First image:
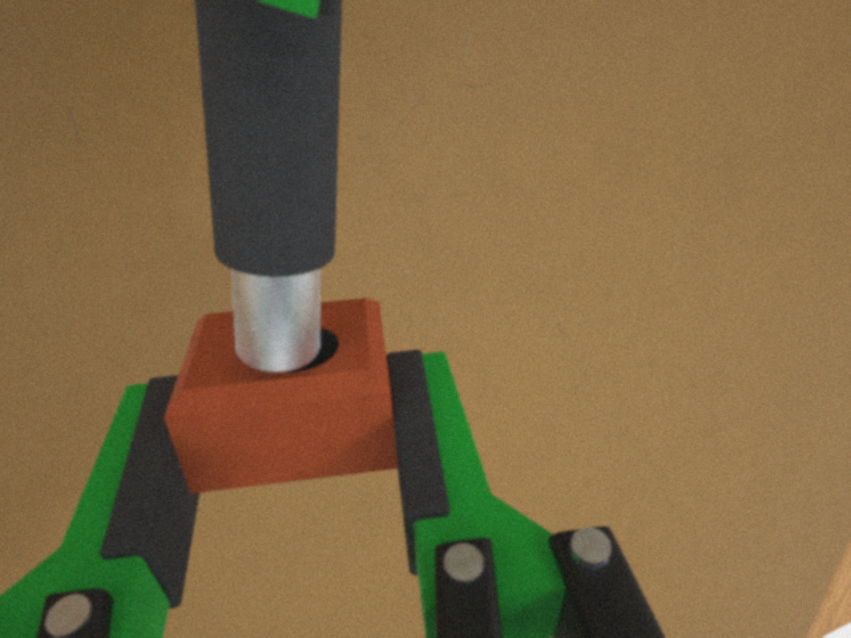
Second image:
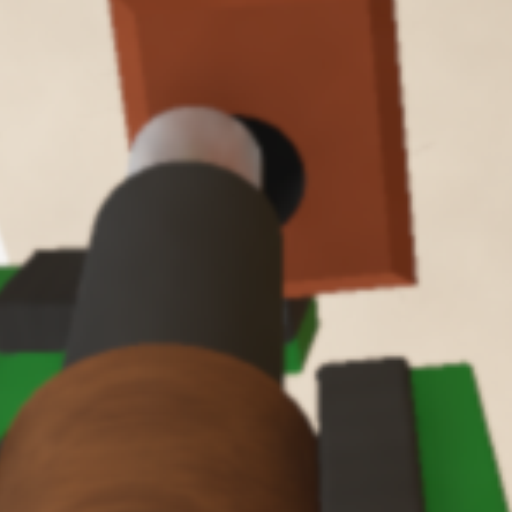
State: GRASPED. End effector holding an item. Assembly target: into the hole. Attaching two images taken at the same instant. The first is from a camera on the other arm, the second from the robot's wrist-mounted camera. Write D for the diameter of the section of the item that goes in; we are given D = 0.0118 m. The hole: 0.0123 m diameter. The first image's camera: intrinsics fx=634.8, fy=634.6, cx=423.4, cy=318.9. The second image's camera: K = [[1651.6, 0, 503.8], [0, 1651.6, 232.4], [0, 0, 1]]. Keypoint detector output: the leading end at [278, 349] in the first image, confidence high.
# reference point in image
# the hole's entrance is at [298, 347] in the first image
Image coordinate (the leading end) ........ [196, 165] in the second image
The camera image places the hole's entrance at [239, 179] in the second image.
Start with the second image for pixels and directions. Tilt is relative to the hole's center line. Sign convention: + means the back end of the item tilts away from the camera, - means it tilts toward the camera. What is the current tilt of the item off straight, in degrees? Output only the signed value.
+7.7

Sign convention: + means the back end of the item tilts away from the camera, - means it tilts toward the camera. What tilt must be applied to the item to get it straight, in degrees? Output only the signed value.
-7.7

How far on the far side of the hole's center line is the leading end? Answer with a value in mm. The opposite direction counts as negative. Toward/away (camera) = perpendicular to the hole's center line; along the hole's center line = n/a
-1.3

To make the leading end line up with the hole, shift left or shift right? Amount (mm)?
4.0 mm right

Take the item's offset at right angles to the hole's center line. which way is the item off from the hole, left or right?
left
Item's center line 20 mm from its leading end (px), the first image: [275, 220]
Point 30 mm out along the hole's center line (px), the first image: [263, 153]
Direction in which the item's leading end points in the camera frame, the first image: [-0.10, 0.86, 0.51]
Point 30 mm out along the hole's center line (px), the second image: [220, 297]
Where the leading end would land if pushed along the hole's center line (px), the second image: [198, 157]
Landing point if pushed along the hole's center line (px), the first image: [281, 362]

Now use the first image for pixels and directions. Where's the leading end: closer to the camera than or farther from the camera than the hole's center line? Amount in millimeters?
3.0 mm closer

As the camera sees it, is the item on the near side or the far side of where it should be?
the near side
